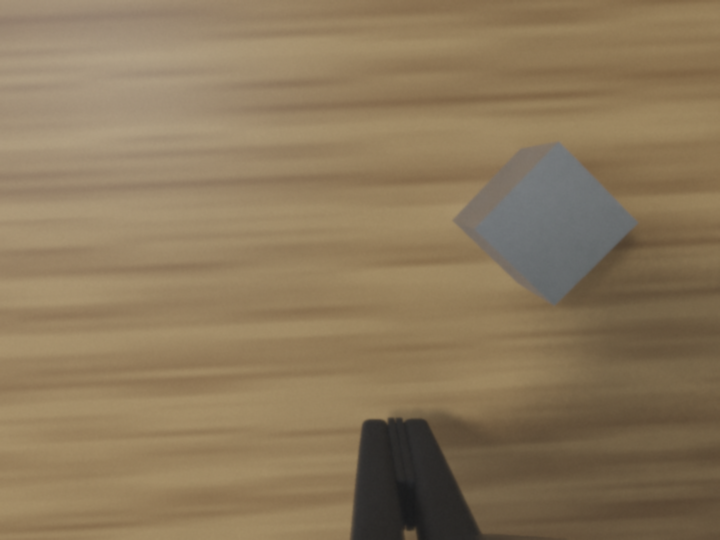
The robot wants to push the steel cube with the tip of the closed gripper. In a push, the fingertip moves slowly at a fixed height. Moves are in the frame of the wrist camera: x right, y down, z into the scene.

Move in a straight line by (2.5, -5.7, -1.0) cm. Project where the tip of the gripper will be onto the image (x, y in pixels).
(509, 195)

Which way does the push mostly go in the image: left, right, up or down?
up

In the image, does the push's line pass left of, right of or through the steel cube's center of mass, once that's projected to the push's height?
Left of it

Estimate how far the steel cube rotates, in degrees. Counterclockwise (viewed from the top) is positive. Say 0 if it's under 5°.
-39
